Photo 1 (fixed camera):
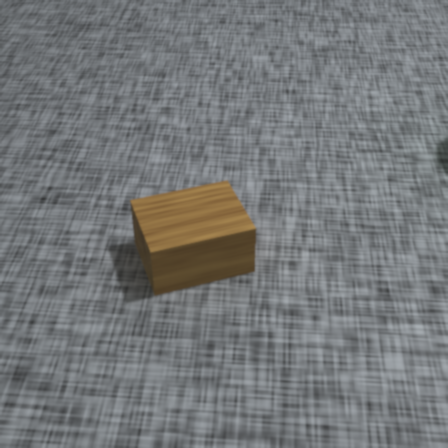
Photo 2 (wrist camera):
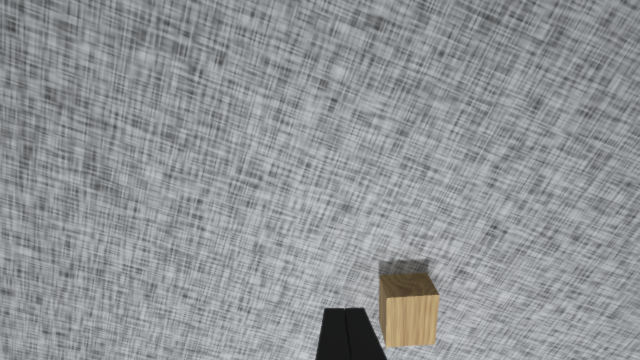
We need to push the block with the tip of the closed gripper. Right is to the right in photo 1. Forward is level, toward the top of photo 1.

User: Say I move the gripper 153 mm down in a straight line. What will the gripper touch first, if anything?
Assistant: Nothing
